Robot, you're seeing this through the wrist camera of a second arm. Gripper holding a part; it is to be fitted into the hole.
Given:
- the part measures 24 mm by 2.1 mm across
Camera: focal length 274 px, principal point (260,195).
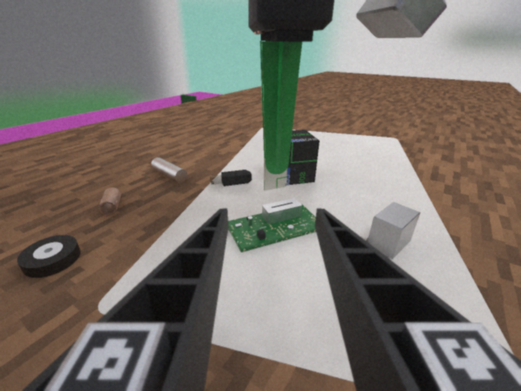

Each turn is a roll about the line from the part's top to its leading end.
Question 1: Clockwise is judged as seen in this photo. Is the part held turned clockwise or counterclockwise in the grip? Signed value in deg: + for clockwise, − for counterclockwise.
-20.0

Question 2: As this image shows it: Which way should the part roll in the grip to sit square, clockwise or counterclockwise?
clockwise

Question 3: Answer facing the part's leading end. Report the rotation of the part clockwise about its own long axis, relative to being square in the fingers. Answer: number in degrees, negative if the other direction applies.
+20.0

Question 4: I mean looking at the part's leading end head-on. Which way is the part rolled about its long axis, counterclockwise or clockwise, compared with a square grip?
clockwise
